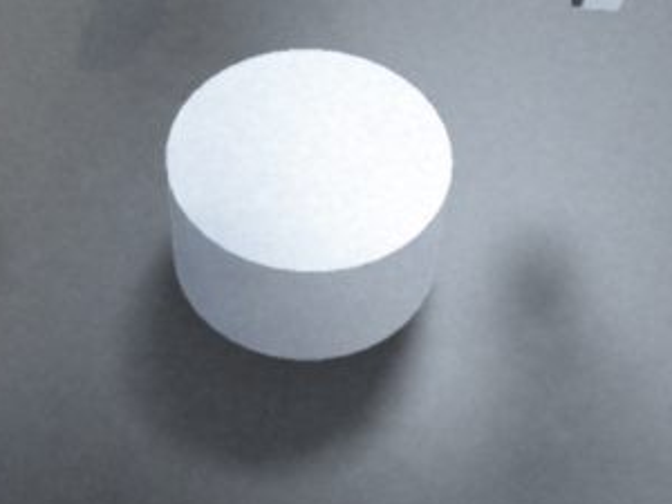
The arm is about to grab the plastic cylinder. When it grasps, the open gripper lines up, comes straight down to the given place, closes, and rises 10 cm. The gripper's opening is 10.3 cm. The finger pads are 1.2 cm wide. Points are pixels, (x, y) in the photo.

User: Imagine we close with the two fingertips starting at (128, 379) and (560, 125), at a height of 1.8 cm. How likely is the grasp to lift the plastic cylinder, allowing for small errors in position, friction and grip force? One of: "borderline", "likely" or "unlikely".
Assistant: borderline
